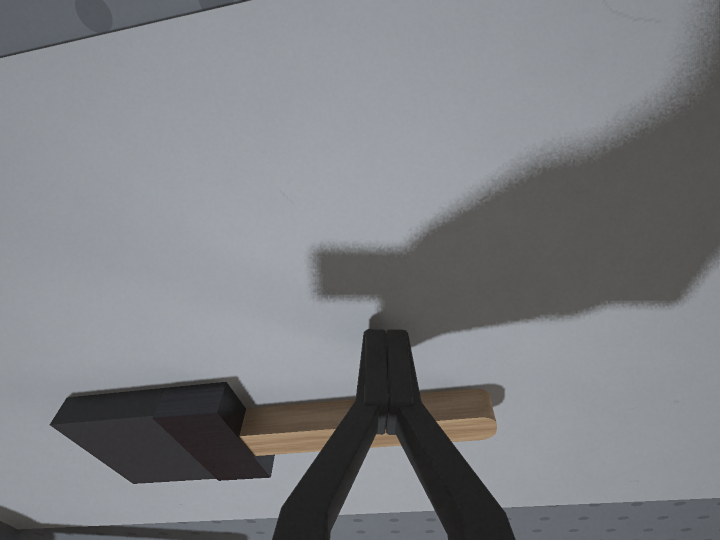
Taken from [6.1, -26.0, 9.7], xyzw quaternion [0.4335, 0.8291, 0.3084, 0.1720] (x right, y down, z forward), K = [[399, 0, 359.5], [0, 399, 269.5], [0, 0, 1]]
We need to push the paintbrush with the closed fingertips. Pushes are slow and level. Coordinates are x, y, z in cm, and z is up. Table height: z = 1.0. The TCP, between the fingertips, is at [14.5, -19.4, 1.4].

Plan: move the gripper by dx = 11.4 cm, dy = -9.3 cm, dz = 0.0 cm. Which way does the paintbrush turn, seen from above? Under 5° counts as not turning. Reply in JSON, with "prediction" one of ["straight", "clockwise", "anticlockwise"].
{"prediction": "straight"}

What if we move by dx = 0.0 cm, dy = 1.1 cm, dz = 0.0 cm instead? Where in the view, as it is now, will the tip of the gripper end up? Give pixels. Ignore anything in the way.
[410, 357]
